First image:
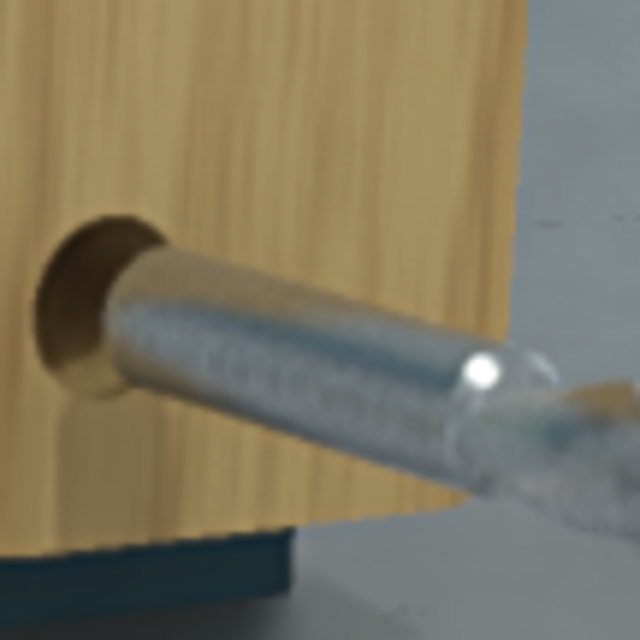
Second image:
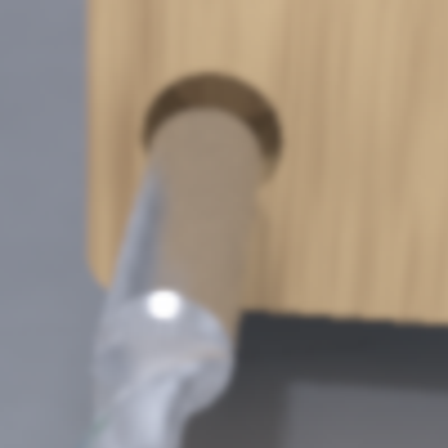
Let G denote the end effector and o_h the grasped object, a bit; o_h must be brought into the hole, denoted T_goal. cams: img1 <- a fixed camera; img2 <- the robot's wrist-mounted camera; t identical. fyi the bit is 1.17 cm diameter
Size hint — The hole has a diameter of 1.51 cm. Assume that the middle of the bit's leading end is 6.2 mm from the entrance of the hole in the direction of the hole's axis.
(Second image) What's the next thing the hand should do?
It's lined up and straight, so push it straight in.
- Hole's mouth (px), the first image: (108, 306)
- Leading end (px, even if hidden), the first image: (153, 315)
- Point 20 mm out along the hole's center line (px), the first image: (260, 354)
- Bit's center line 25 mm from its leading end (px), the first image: (348, 375)
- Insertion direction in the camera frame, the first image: [-0.50, -0.19, 0.84]
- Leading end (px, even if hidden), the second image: (206, 157)
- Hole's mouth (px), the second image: (212, 139)
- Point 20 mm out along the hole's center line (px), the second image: (196, 216)
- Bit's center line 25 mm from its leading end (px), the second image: (184, 261)
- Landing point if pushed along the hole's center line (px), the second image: (211, 135)
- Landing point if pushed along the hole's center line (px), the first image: (107, 301)
